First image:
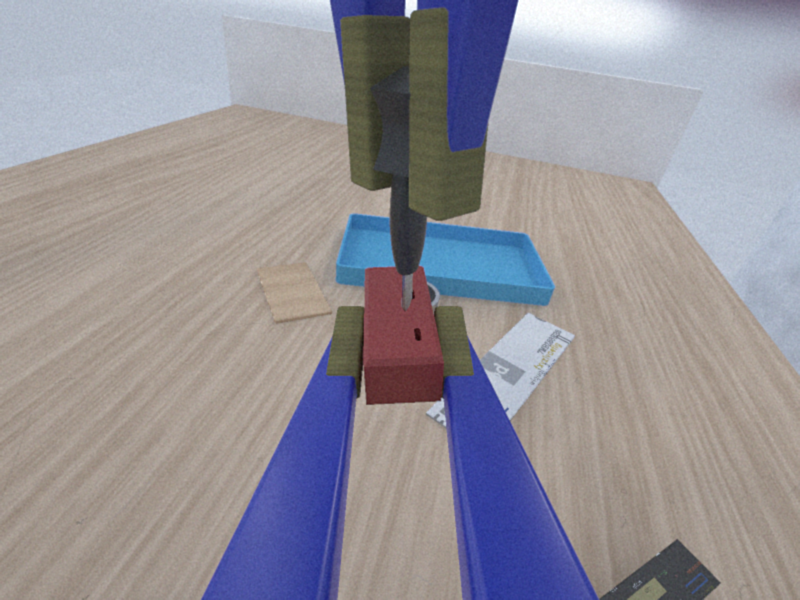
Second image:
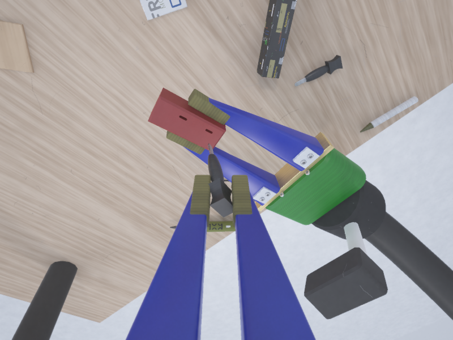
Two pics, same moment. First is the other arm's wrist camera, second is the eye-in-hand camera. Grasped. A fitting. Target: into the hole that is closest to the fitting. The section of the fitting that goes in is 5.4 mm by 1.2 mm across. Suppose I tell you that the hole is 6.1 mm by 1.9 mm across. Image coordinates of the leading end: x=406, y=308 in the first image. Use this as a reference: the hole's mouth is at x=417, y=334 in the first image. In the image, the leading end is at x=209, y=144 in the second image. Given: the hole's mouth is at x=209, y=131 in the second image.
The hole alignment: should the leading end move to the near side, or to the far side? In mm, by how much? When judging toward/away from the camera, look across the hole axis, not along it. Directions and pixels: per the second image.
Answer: Near side, 4 mm

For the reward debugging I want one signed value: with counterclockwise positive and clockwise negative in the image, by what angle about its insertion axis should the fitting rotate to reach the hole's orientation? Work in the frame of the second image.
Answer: 27°

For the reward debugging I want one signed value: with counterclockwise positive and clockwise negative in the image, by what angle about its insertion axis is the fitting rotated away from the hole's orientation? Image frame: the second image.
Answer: -27°

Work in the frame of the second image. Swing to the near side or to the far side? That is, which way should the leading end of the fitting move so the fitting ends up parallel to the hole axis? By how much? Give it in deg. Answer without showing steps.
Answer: Far side, 4°

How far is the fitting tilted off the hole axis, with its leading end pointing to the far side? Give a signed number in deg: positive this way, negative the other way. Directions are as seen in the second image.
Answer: -4

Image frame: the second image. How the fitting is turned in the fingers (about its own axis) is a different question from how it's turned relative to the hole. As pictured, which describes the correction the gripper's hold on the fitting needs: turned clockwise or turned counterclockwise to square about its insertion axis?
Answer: It needs to be turned clockwise.
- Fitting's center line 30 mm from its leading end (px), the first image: x=408, y=213
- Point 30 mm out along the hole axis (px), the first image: x=420, y=243
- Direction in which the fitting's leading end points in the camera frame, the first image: [0.00, 0.73, 0.68]
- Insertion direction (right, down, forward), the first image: [0.00, 0.82, 0.57]
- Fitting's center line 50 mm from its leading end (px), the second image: x=221, y=196
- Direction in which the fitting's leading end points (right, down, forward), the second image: [-0.19, -0.69, 0.70]
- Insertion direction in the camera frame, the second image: [-0.06, -0.63, 0.77]
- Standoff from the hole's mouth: 11 mm
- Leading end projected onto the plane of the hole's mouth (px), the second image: x=209, y=136
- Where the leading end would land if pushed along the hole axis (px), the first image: x=406, y=340

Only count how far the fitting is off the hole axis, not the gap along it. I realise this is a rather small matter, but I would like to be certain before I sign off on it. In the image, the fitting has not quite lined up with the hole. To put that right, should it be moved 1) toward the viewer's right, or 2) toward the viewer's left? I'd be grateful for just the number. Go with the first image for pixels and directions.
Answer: 1

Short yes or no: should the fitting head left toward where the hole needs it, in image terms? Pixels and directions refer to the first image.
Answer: No
